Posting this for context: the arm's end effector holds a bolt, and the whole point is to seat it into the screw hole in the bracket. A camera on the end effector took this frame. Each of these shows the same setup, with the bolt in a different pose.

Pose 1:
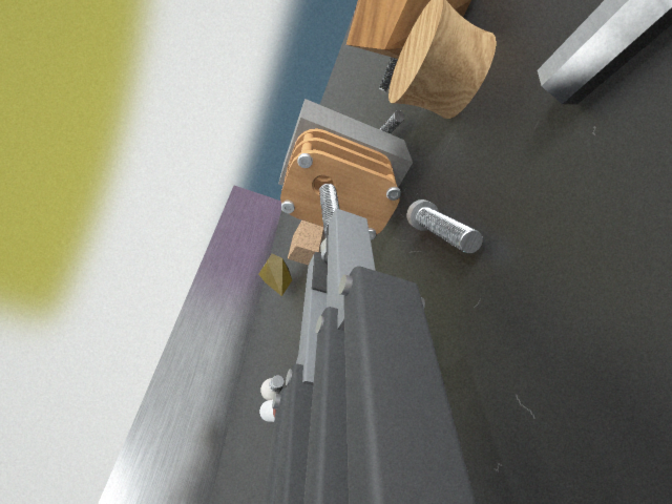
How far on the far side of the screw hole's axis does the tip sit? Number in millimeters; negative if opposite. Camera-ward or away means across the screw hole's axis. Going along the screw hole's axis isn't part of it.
-1.6
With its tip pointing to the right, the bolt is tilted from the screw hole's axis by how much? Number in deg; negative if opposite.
-6
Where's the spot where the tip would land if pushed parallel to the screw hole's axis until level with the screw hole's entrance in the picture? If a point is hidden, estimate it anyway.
(327, 183)

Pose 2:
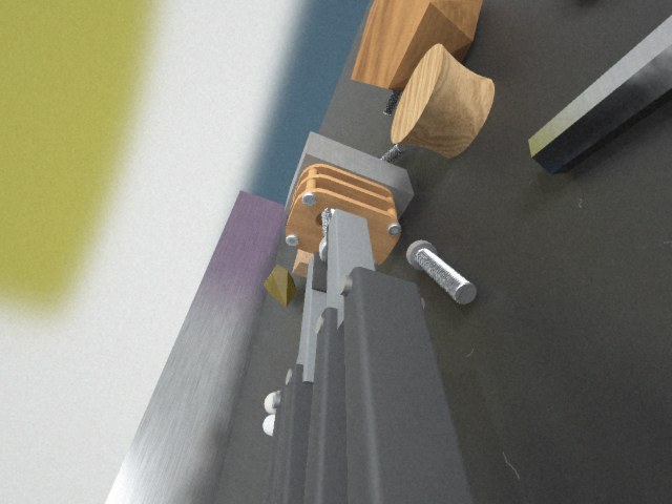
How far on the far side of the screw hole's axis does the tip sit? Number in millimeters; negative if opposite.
-4.8
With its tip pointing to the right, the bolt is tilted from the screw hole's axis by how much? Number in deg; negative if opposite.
-4
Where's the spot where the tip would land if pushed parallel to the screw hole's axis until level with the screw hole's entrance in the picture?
(329, 213)

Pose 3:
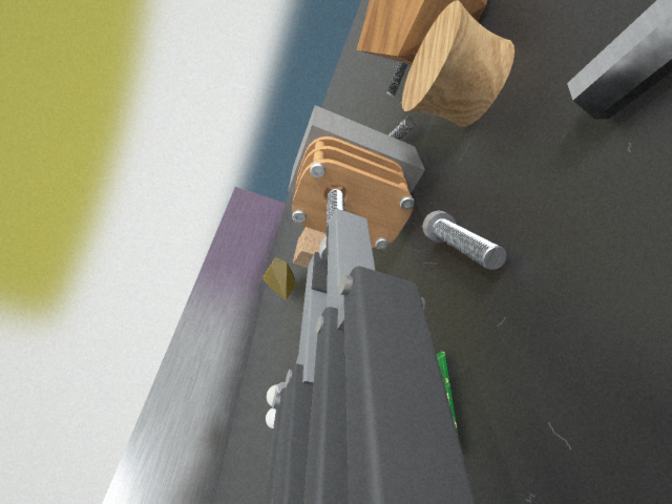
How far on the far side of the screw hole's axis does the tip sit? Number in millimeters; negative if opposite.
0.0
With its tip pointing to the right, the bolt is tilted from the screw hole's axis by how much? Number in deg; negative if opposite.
0
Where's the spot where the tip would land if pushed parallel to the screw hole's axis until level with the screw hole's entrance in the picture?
(335, 195)

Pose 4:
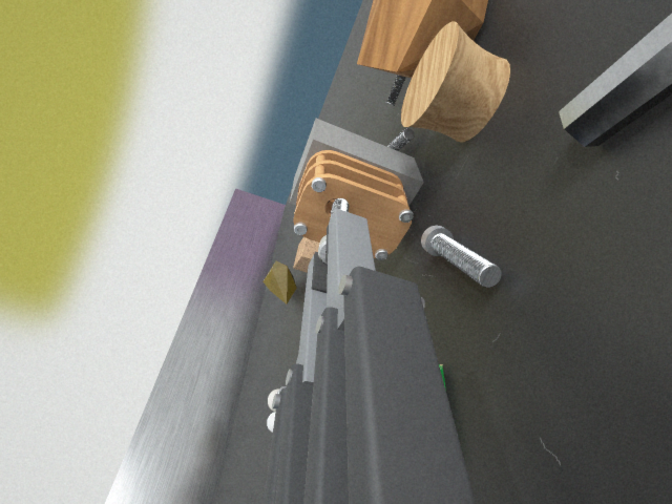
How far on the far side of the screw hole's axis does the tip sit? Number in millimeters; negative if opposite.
-2.1
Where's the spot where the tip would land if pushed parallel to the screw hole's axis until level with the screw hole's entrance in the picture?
(340, 204)

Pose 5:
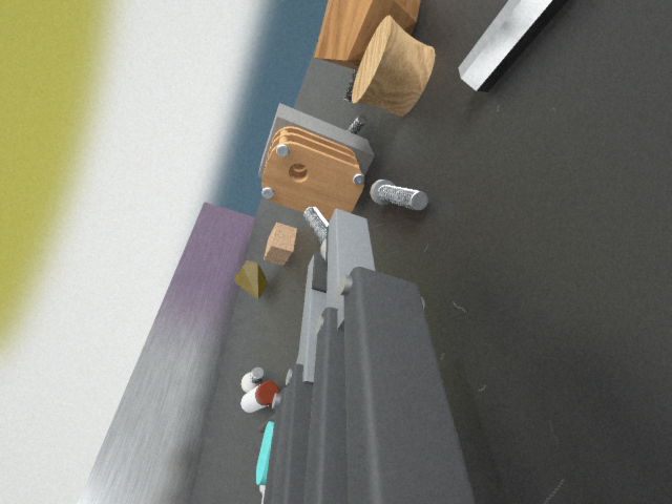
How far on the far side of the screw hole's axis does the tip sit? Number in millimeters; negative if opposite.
4.5
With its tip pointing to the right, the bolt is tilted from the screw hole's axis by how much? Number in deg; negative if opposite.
-13
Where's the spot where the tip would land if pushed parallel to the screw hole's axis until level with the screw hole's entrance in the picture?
(309, 180)

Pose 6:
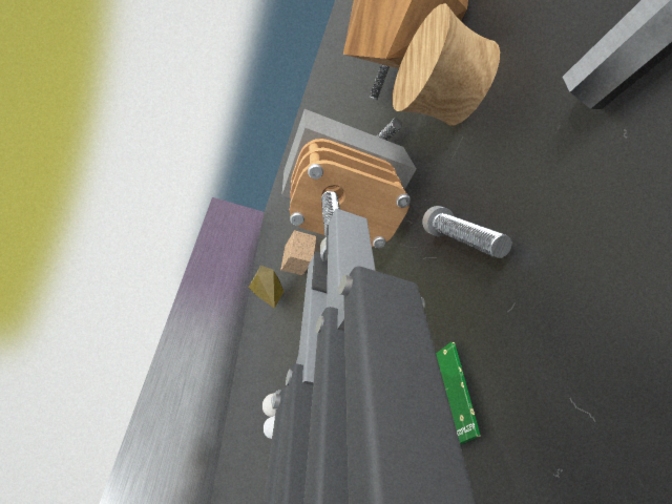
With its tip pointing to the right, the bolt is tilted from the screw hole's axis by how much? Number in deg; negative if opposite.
0
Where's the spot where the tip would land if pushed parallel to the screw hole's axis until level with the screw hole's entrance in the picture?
(329, 196)
